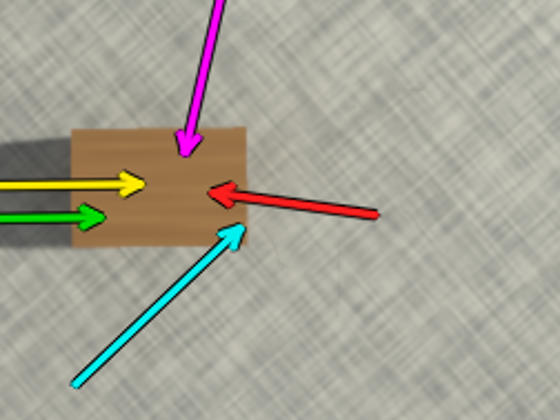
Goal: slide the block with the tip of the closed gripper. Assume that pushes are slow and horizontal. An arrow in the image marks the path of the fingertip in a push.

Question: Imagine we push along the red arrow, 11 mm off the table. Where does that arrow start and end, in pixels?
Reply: From (375, 214) to (213, 192)

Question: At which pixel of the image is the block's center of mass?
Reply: (155, 185)

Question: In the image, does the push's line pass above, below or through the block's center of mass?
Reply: Through it

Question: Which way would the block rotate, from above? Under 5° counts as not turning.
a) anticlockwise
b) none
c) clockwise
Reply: b
